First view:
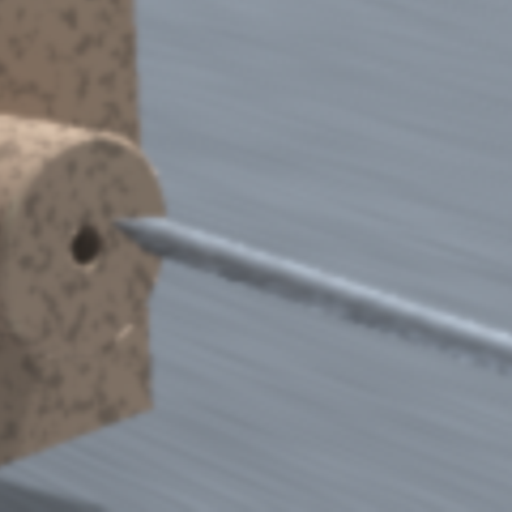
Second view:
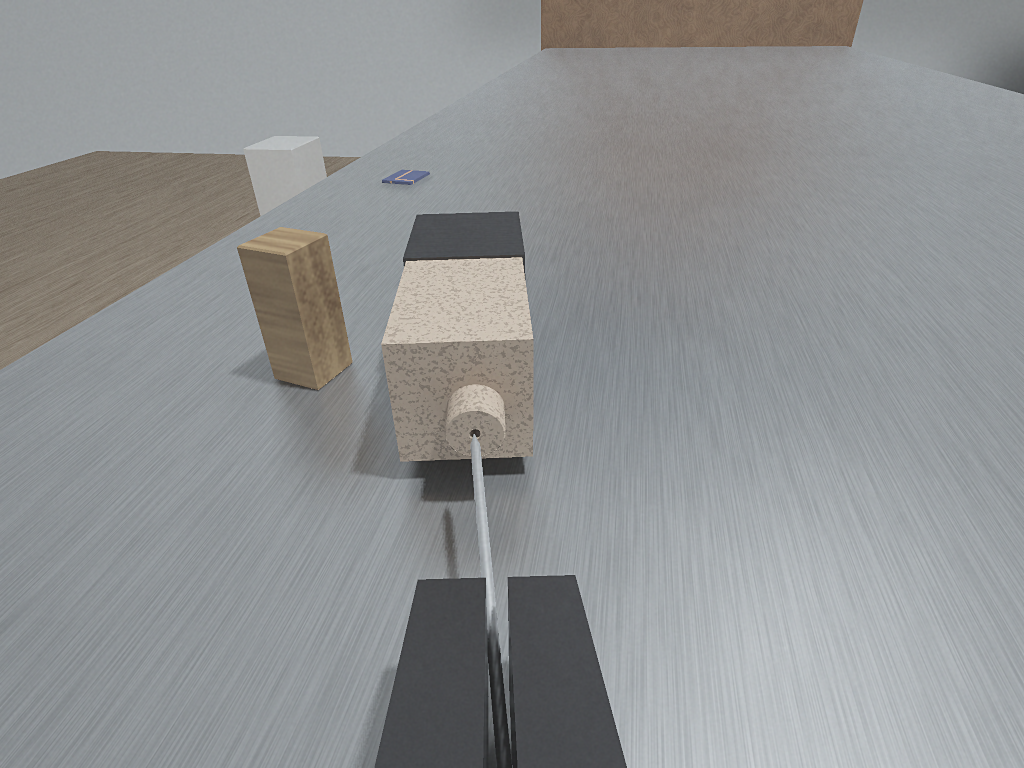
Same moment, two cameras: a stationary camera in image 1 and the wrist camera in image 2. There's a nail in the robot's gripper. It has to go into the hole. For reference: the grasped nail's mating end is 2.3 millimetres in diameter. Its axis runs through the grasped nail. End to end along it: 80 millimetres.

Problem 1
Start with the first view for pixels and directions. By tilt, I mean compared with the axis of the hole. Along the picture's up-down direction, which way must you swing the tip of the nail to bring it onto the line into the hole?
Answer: Downward
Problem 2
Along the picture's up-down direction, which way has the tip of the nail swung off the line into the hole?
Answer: Upward
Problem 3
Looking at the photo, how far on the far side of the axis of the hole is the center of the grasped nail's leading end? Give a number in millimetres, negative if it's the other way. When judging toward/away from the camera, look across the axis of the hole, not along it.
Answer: -1
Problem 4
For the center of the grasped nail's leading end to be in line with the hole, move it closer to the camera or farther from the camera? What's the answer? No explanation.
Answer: Farther
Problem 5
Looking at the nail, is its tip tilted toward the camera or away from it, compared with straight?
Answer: toward
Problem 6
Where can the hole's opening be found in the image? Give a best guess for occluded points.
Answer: [88, 246]
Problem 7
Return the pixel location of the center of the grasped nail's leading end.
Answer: [113, 222]
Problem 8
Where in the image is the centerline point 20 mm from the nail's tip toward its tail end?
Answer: [347, 300]
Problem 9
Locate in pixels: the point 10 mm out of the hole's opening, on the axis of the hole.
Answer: [193, 267]
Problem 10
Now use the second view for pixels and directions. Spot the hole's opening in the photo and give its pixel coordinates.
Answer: [475, 434]
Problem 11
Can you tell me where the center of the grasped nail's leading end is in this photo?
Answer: [474, 434]
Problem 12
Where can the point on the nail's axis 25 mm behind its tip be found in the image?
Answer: [482, 520]
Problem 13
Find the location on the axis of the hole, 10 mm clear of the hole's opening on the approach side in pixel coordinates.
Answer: [474, 460]
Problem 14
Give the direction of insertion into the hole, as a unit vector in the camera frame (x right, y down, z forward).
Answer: [-0.04, -0.55, 0.83]
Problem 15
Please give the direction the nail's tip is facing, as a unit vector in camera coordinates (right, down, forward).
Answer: [-0.11, -0.66, 0.74]
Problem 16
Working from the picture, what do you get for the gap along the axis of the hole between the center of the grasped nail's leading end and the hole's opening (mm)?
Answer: 3
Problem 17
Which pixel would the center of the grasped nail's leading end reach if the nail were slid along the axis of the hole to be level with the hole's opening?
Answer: [474, 427]
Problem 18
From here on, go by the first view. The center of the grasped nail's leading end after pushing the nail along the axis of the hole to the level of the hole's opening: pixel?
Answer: [86, 217]
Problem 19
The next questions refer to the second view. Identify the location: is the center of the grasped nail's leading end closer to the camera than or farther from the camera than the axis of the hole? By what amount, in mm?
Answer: 2 mm closer
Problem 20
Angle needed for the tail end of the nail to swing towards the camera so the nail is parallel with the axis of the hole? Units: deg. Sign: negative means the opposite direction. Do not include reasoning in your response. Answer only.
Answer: 8
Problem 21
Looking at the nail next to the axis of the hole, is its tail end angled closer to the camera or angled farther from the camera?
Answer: Farther
